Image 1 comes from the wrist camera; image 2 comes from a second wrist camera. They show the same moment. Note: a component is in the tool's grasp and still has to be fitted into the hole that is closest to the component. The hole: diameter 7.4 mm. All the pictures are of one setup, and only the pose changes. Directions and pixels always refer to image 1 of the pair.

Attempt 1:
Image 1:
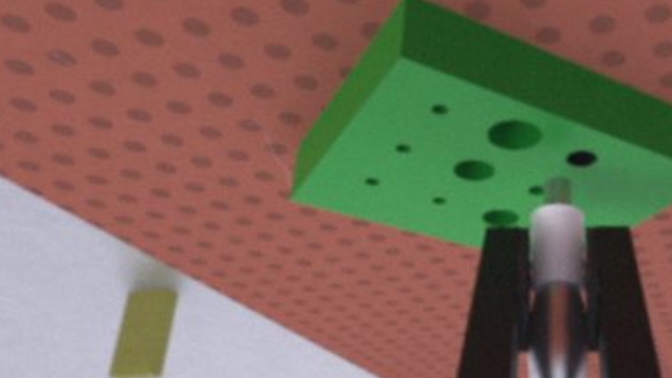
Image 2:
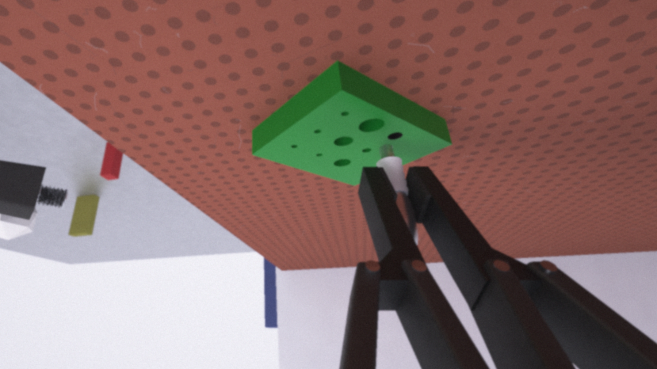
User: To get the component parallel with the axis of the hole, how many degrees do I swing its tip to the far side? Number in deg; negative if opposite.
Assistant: -3

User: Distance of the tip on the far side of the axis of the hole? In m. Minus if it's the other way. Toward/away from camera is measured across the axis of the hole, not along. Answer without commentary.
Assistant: +0.0001

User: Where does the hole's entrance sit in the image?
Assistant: (581, 159)

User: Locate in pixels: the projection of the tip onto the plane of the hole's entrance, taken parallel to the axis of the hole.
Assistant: (556, 159)

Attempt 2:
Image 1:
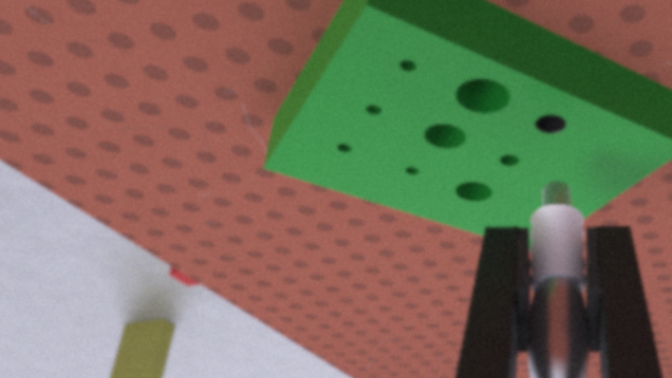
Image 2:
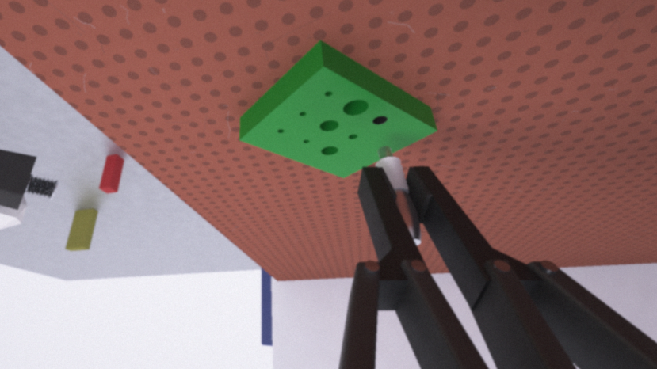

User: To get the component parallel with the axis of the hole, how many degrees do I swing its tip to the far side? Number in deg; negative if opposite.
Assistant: -7

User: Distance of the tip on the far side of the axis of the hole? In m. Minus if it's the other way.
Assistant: +0.0056

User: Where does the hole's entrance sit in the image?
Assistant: (550, 124)

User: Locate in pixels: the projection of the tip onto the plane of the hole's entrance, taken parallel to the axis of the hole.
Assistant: (556, 137)

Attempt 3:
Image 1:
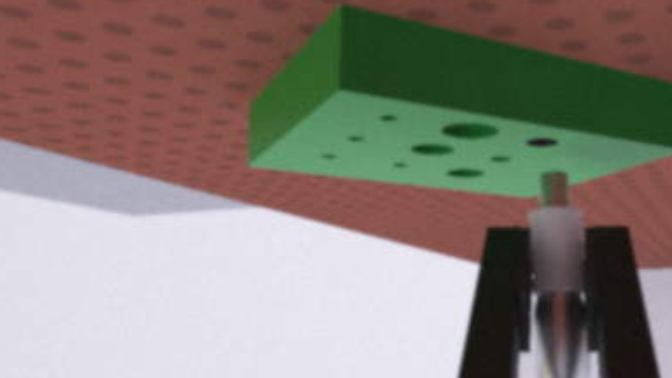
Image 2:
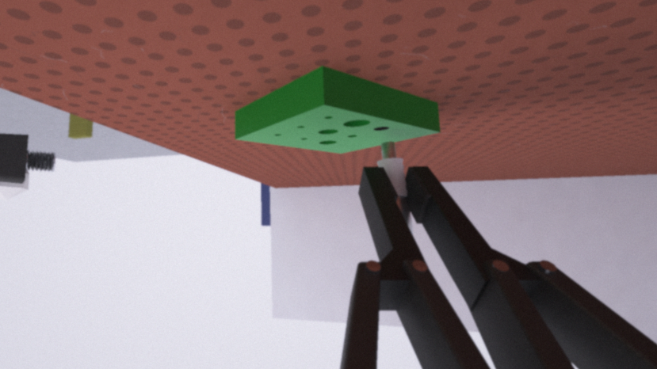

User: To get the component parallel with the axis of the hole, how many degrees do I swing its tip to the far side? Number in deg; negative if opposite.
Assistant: -4

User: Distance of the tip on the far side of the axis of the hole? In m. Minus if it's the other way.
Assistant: -0.0003

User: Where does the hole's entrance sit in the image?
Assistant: (542, 142)

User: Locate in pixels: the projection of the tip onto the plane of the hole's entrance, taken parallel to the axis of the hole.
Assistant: (553, 142)
